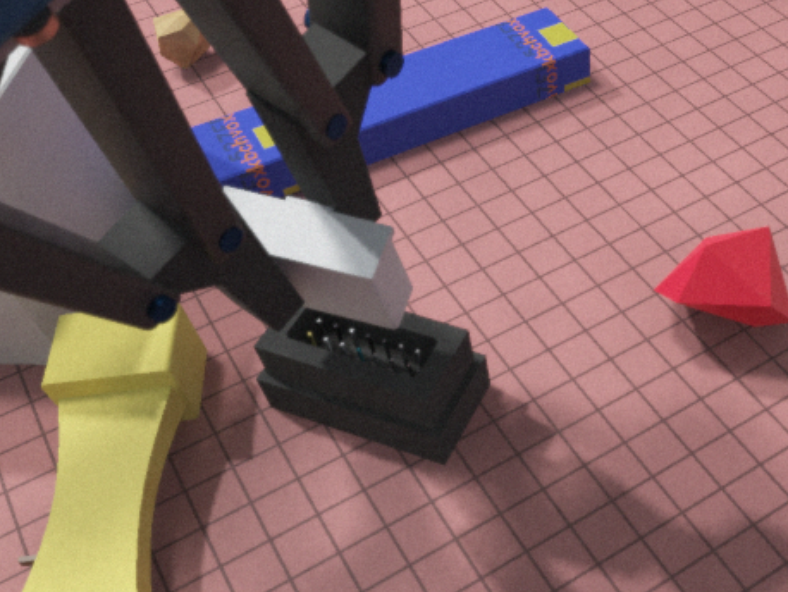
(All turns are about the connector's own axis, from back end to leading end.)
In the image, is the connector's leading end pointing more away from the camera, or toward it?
away

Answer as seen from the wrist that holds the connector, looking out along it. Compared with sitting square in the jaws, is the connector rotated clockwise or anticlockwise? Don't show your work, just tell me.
anticlockwise

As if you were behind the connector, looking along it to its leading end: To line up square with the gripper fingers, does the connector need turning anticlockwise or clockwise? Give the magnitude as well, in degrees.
clockwise, 19°

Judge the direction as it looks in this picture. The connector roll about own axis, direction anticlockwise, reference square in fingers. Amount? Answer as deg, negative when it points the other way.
19

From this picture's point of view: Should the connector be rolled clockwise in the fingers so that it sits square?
yes
